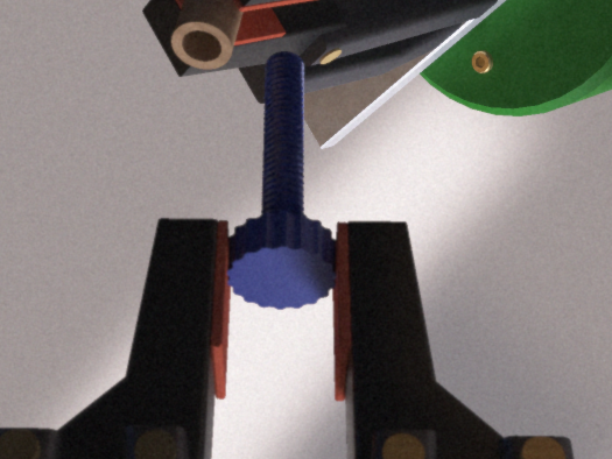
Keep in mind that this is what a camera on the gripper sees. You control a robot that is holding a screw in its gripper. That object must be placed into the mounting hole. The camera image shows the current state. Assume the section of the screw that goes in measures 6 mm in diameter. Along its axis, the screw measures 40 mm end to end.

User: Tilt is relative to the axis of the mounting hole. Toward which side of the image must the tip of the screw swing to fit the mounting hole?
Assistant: Right

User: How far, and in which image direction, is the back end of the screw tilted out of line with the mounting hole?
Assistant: 8° to the right

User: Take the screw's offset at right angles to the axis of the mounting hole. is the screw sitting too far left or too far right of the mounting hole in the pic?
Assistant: too far right
